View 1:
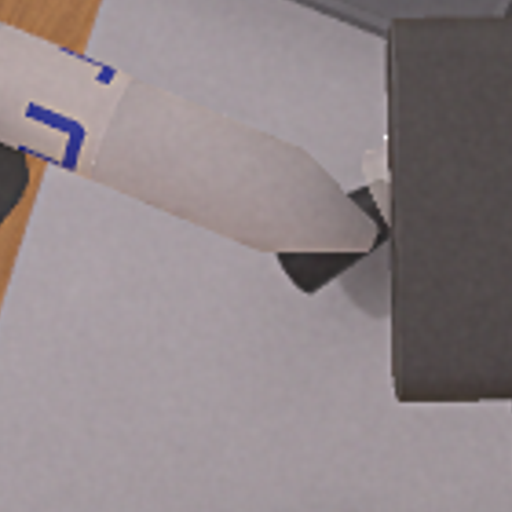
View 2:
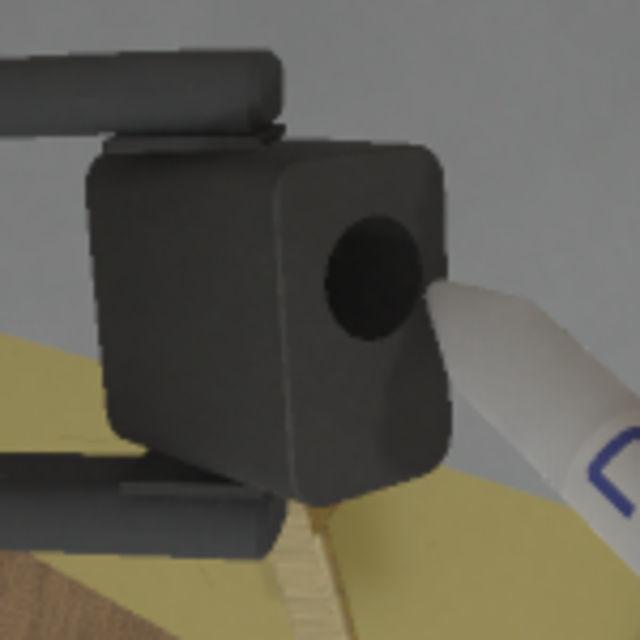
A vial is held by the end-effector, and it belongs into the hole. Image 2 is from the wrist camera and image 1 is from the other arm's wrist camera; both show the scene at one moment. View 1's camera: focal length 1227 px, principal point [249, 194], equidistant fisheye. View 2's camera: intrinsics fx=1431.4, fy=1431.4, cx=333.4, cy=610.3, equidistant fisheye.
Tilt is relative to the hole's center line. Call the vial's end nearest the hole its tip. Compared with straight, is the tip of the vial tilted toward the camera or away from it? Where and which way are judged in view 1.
The tip is tilted 7° away from the camera.
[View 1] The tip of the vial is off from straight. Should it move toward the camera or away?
toward
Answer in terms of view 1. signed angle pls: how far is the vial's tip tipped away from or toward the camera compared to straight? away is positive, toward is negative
+7°
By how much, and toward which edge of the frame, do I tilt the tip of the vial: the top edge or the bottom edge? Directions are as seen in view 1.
24° toward the top edge
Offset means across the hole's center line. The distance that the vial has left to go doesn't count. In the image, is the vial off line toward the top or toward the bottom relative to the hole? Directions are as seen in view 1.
Toward the top
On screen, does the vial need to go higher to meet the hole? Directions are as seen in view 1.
No
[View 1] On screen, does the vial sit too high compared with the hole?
Yes
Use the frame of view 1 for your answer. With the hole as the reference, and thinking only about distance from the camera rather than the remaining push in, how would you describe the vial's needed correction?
Closer to the camera
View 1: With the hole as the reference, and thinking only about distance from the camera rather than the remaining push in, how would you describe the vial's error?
Further from the camera than the target
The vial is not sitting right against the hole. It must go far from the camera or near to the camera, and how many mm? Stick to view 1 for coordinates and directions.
Near to the camera, by 7.3 mm.
